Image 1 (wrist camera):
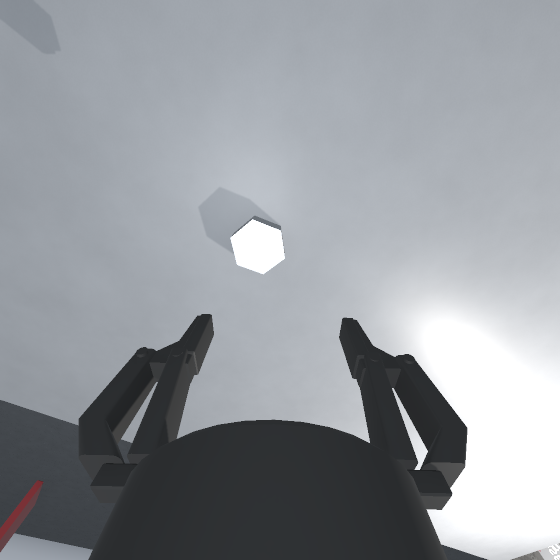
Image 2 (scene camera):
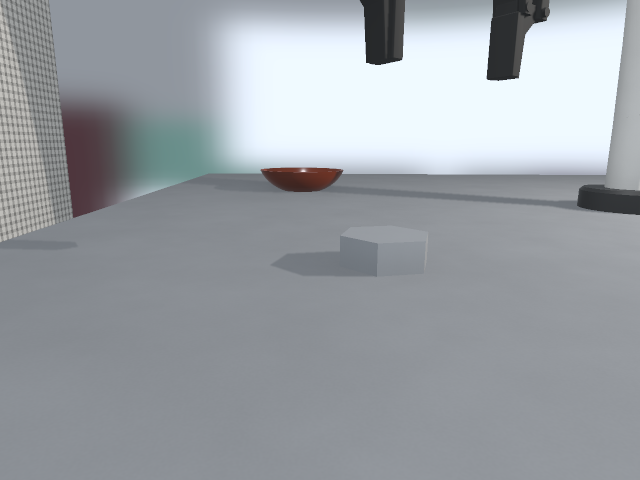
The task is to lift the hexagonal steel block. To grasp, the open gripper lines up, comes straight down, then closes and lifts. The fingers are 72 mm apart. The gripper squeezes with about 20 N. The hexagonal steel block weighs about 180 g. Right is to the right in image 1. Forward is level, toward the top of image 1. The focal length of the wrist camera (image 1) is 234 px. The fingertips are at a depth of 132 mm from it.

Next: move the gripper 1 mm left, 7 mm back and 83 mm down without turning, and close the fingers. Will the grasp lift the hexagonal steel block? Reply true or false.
false

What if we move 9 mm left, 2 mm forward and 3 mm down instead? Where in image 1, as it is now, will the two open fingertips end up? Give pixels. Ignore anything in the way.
(198, 319) and (324, 322)

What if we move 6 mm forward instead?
(211, 315) and (341, 319)
